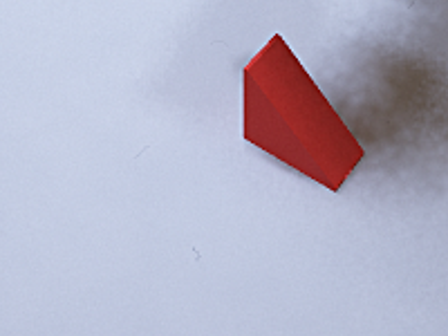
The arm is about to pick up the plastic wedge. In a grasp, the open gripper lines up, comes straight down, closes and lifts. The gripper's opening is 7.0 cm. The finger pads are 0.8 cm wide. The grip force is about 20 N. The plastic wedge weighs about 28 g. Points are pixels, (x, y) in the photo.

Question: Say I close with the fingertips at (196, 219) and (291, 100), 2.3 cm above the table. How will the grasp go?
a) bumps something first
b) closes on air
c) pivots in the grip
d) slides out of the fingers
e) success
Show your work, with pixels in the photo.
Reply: Way in: a finger hits the plastic wedge at (291, 69).
Answer: a
